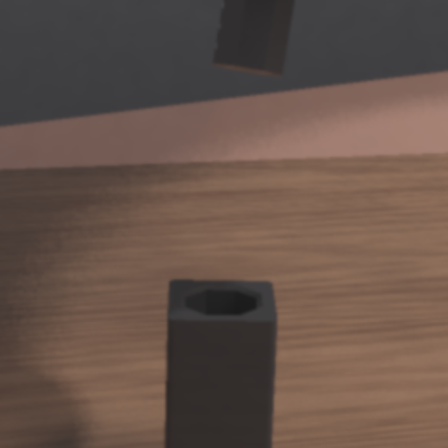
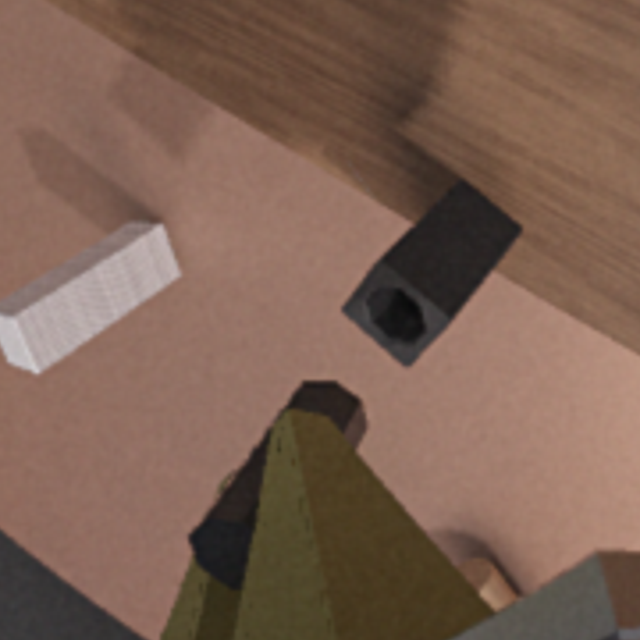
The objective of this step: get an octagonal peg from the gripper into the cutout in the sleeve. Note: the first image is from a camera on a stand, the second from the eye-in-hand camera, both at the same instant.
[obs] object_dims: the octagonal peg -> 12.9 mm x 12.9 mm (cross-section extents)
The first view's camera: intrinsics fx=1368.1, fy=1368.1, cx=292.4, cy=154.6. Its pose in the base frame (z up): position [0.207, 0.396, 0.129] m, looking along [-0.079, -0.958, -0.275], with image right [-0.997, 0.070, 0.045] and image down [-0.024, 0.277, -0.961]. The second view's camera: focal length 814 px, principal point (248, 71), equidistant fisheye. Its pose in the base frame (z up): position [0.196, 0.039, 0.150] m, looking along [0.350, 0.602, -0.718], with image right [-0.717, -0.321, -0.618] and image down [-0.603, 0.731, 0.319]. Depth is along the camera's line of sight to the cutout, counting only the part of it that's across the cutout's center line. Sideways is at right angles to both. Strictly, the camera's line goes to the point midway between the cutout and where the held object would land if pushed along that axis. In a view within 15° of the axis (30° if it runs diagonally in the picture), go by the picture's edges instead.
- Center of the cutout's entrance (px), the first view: (221, 299)
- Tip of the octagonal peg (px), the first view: (246, 70)
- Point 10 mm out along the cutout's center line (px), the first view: (223, 248)
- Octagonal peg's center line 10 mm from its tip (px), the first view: (255, 17)
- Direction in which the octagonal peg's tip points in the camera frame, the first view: [-0.17, 0.99, 0.00]
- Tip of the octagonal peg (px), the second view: (327, 413)
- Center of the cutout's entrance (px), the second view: (393, 316)
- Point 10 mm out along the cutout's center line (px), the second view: (368, 343)
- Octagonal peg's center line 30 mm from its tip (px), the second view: (250, 535)
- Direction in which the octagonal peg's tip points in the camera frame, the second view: [0.41, -0.20, 0.89]
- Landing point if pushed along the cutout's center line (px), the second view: (442, 287)
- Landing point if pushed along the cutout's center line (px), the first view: (239, 270)
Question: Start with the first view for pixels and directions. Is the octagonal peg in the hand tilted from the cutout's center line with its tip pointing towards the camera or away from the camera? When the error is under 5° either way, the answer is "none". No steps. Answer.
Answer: Towards
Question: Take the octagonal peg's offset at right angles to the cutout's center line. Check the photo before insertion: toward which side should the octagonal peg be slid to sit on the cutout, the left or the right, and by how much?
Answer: The left, 3 mm
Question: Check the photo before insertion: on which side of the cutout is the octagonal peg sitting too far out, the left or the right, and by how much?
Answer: The right, 3 mm
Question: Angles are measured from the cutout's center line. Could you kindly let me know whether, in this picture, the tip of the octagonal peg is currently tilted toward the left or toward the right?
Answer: The tip is tilted toward the left.
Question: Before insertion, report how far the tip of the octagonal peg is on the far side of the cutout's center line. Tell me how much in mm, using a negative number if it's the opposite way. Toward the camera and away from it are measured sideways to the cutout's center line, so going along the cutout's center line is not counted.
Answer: +15
